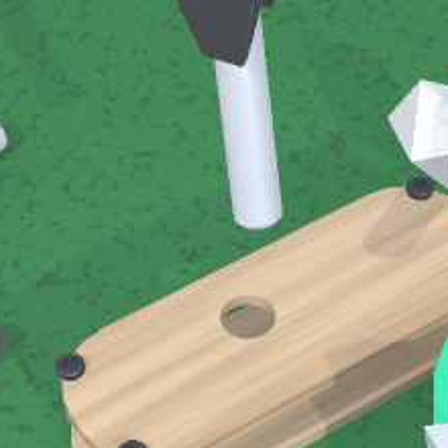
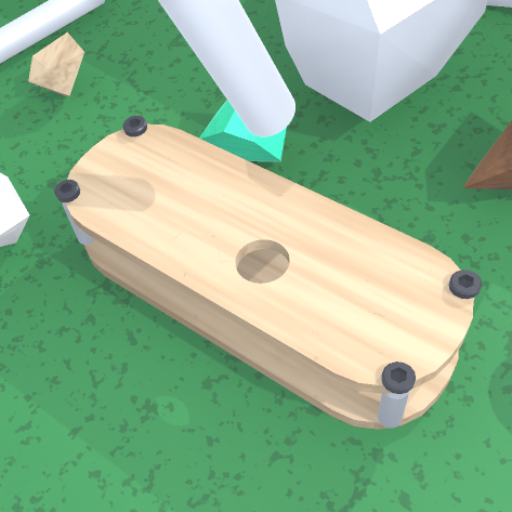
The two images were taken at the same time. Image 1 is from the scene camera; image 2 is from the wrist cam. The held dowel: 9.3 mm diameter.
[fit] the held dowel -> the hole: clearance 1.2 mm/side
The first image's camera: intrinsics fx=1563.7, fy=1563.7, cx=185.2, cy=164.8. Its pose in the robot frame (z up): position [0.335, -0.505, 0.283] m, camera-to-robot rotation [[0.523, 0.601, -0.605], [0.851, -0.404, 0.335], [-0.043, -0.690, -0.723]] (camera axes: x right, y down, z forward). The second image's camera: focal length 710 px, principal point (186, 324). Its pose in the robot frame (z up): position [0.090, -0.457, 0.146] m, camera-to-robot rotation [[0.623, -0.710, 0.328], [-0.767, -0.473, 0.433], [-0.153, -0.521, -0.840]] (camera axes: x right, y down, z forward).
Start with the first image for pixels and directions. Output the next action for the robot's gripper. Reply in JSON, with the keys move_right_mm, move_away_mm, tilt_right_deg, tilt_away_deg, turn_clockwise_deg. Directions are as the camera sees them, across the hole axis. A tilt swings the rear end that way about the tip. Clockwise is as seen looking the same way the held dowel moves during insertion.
{"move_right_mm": -2.5, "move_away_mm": 5.4, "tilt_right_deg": 5, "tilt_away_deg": -21, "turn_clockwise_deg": 0}
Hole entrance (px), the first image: (248, 316)
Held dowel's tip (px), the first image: (258, 220)
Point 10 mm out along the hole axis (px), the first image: (247, 286)
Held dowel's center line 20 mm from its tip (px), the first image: (247, 126)
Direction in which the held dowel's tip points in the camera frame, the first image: [0.12, 0.90, 0.43]
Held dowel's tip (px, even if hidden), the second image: (272, 116)
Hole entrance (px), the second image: (262, 261)
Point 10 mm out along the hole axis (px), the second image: (259, 232)
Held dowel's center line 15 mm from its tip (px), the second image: (239, 65)
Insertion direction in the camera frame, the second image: [0.15, 0.52, 0.84]
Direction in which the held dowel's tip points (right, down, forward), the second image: [0.44, 0.30, 0.85]
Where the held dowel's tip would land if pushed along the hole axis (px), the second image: (280, 244)
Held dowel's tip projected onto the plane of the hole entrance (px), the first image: (260, 336)
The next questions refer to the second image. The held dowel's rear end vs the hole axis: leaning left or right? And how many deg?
18° left
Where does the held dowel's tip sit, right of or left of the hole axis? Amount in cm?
0.4 cm right
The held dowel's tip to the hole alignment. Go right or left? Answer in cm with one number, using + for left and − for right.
0.4
